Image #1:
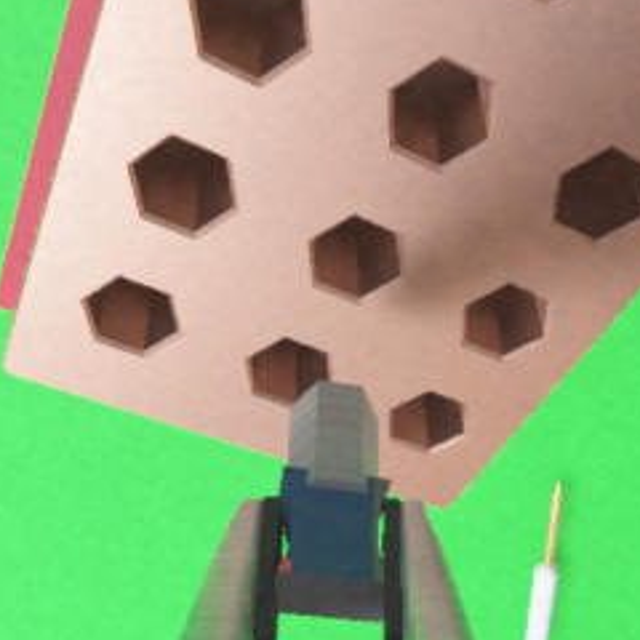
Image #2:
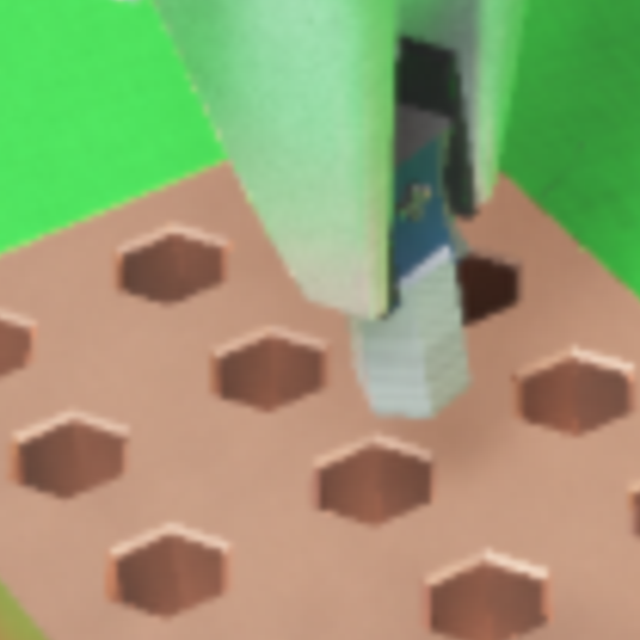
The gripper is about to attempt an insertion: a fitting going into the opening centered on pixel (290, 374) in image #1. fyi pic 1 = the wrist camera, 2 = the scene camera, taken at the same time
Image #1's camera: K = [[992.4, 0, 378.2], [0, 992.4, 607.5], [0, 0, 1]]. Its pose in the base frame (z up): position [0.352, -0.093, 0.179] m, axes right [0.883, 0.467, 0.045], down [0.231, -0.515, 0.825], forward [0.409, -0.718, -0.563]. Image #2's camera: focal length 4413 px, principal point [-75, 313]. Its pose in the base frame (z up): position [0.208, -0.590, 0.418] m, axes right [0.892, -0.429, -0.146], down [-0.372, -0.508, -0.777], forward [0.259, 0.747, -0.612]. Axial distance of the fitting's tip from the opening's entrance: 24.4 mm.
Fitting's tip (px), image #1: [334, 410]
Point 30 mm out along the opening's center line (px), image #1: [289, 491]
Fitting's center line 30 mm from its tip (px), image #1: [331, 548]
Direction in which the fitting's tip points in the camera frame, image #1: [-0.01, -0.81, 0.58]
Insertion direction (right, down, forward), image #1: [-0.05, -0.83, 0.56]
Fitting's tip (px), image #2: [414, 384]
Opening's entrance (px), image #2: [487, 599]
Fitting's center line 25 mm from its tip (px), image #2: [390, 233]
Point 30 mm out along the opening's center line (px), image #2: [470, 422]
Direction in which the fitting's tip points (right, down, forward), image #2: [0.18, 0.76, 0.62]
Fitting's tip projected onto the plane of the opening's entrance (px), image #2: [428, 527]
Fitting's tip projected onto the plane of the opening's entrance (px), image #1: [332, 315]
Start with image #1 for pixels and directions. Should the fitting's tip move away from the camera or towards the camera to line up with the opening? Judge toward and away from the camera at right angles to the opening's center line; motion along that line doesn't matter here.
Away
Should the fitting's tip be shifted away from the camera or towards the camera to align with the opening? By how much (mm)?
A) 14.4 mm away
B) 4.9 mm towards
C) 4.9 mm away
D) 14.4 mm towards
A
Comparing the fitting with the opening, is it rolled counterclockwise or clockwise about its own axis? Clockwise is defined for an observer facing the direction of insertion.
Counterclockwise
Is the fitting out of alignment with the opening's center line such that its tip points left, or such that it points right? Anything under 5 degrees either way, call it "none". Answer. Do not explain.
none
